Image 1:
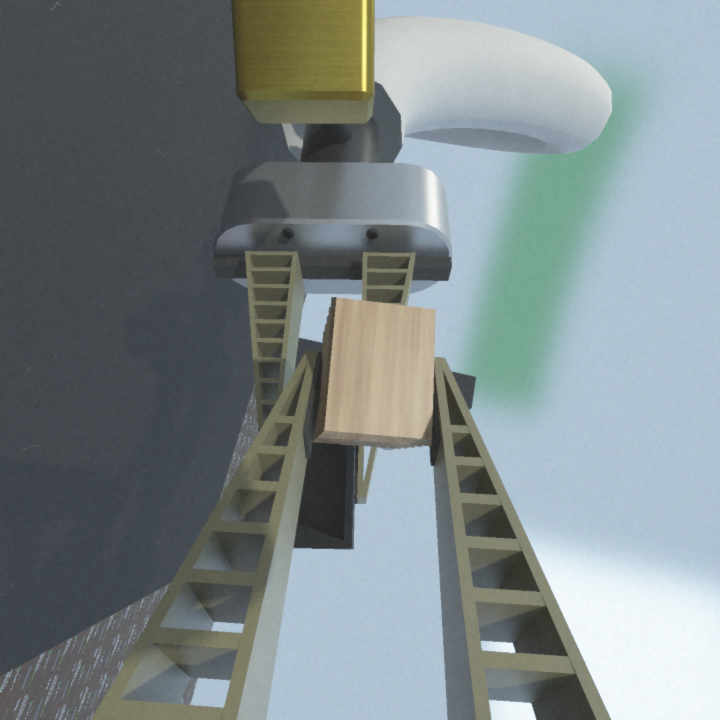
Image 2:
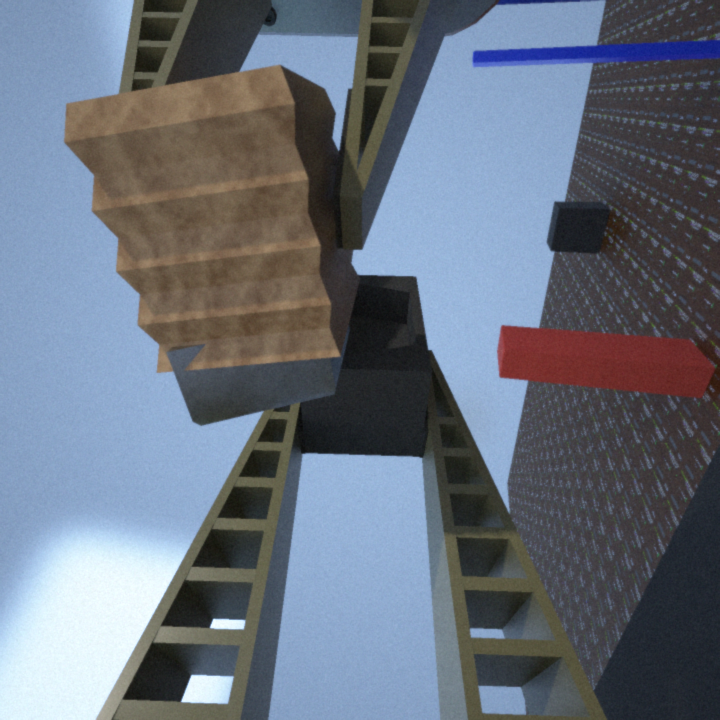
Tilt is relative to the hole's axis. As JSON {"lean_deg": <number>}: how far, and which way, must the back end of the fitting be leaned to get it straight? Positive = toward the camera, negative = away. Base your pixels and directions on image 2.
{"lean_deg": 10.9}

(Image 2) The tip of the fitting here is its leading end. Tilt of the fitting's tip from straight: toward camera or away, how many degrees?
Toward, 10.9°

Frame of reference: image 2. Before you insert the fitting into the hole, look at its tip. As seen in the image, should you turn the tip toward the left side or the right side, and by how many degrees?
The left side, 8.3 degrees

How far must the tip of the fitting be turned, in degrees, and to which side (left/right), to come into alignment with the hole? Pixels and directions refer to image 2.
8.3 degrees, left

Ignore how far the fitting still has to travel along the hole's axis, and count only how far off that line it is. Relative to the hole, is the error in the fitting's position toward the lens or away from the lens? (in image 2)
Toward the lens

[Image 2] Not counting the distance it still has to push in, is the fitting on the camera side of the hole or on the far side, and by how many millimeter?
On the camera side, 22.9 mm.

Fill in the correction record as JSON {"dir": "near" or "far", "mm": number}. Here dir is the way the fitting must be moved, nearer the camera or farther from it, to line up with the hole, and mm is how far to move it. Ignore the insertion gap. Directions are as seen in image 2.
{"dir": "far", "mm": 22.9}

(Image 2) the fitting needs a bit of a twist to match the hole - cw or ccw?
ccw

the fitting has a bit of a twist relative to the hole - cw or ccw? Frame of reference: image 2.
cw

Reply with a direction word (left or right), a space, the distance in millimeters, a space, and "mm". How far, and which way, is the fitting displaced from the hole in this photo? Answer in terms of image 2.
left 15.0 mm

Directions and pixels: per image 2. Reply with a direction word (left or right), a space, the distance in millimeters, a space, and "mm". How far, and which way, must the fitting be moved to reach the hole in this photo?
right 15.0 mm

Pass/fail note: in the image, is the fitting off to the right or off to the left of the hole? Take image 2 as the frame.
Off to the left
